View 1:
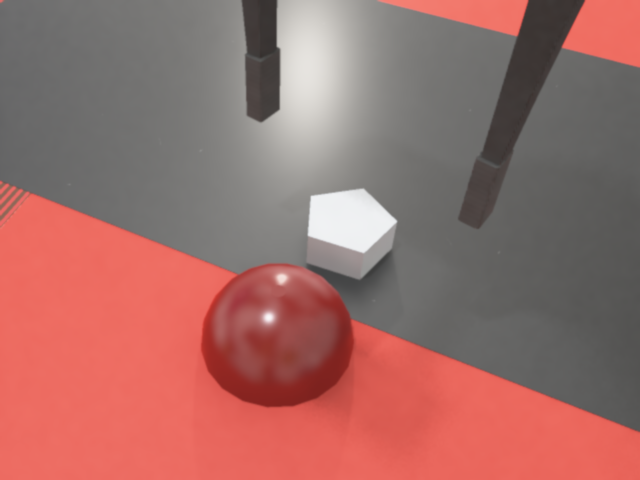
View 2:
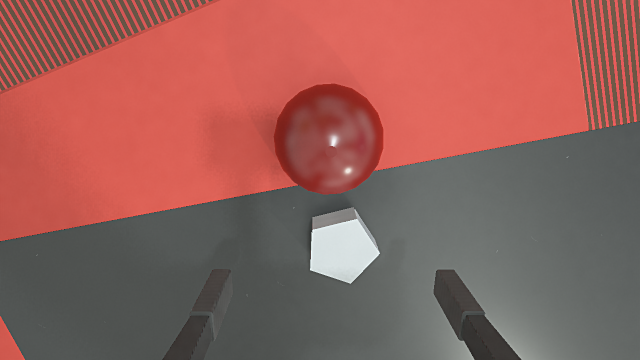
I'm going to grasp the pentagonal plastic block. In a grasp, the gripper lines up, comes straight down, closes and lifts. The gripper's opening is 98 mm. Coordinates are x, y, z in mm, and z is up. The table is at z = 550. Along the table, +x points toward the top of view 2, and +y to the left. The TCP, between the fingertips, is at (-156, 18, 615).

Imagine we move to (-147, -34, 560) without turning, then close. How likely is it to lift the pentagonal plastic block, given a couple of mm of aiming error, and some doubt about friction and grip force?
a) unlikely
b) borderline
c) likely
a

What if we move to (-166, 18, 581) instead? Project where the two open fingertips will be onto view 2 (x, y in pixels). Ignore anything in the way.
(247, 262) and (412, 263)

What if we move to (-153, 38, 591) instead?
(205, 251) and (383, 252)

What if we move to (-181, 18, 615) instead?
(236, 324) and (429, 323)

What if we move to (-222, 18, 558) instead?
(258, 316) and (397, 316)
